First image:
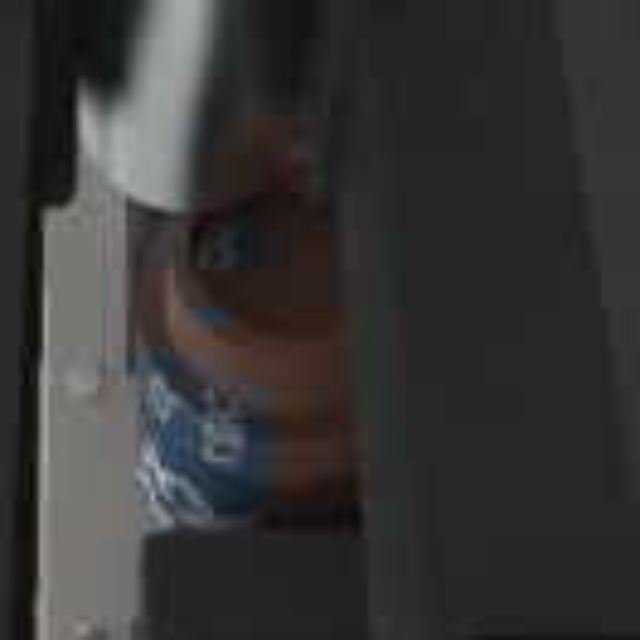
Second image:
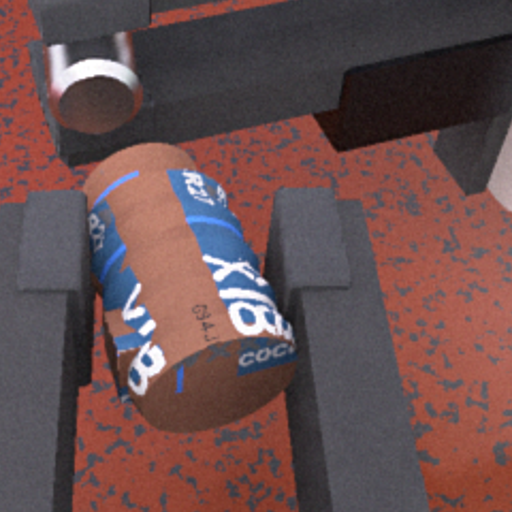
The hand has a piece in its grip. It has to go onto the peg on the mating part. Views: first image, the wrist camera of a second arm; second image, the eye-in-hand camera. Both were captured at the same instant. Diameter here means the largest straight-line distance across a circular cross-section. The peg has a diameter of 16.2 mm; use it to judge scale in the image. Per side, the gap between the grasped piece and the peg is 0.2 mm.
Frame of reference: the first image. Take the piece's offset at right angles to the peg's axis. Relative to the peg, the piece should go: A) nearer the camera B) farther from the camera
B
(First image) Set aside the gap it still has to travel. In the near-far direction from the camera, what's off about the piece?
It's too near the camera.
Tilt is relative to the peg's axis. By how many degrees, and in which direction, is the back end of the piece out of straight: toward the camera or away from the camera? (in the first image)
8.8°, toward the camera
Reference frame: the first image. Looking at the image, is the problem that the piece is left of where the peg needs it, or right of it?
It's right of it.
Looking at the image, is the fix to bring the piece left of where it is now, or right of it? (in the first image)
The fix is to bring it left.
